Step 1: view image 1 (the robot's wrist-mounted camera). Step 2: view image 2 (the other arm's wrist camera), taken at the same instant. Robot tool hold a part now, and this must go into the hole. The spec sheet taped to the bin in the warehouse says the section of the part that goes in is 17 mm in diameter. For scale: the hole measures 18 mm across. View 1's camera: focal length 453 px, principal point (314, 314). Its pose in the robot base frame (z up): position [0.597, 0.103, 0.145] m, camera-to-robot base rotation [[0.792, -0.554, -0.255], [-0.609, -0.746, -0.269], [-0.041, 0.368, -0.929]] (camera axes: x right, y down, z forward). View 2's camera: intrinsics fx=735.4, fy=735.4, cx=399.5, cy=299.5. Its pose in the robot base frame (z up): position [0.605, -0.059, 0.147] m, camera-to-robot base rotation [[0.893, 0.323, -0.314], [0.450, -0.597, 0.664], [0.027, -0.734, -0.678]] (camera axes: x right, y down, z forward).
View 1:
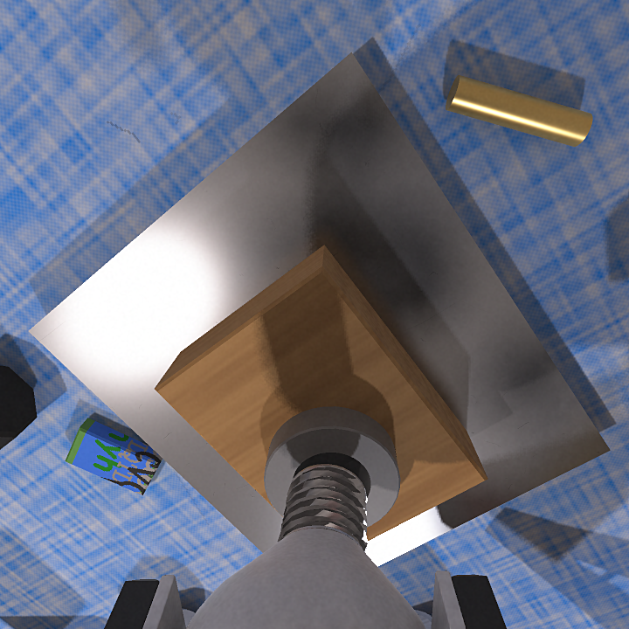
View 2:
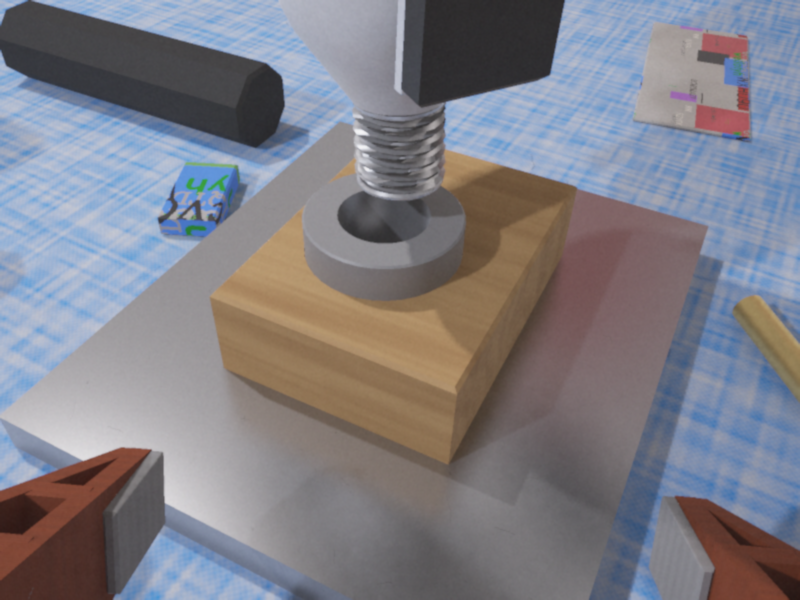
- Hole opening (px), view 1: (331, 484)
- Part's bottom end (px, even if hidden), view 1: (327, 492)
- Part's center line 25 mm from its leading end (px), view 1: (316, 607)
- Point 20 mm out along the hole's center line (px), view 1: (331, 560)
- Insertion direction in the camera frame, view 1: [0.04, -0.37, 0.93]
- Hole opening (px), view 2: (384, 214)
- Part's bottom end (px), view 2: (400, 178)
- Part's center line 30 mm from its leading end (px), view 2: (397, 17)
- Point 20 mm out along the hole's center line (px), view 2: (385, 120)
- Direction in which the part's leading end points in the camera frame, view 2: [0.02, 0.77, 0.64]
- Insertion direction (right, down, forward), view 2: [-0.03, 0.73, 0.68]
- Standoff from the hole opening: 6.6 mm
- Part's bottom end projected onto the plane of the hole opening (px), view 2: (399, 207)
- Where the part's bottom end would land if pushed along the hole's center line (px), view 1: (328, 471)
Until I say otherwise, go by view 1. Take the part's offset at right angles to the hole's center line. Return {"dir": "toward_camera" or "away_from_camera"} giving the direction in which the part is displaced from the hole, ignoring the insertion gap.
{"dir": "toward_camera"}
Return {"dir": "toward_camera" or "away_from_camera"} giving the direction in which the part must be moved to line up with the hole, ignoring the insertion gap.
{"dir": "away_from_camera"}
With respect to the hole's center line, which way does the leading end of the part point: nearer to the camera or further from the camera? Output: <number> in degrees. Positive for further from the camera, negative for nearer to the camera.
-1
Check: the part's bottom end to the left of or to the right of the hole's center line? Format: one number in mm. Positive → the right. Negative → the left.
-0.9
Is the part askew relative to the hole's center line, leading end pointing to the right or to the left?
Right
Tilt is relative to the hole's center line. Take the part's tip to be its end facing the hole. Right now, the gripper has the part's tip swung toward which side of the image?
Right
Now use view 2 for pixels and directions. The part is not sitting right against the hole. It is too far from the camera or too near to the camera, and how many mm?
Too far from the camera, by 2.4 mm.
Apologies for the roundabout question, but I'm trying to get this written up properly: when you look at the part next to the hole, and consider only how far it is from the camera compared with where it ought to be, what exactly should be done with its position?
Move it closer to the camera
